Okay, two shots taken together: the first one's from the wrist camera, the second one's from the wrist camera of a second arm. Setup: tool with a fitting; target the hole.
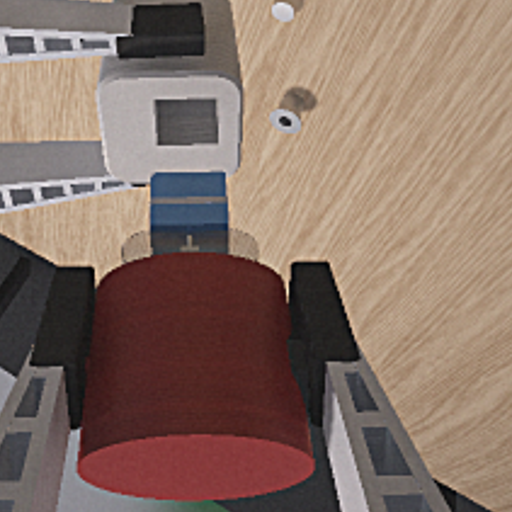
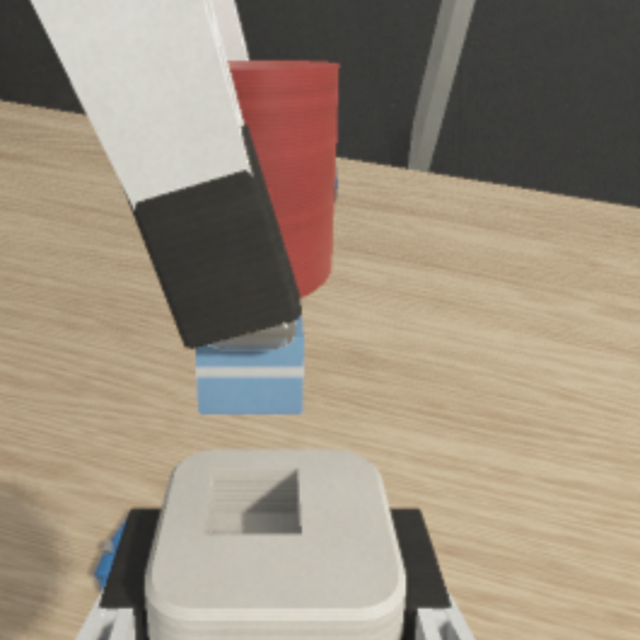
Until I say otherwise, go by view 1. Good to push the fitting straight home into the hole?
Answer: Yes. It's lined up and straight, so push it straight in.
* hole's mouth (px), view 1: (187, 122)
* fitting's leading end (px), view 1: (188, 195)
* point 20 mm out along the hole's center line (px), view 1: (188, 179)
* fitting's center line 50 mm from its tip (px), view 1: (194, 428)
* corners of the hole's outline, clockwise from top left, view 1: (153, 99), (219, 98), (218, 144), (156, 145)
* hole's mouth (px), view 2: (253, 498)
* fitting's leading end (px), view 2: (252, 387)
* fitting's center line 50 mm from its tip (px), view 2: (248, 105)
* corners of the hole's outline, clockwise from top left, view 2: (212, 467), (298, 467), (301, 534), (202, 534)
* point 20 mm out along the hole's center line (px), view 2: (252, 410)
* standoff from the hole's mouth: 24.8 mm
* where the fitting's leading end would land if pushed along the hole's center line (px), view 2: (253, 498)
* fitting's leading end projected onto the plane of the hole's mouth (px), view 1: (187, 122)
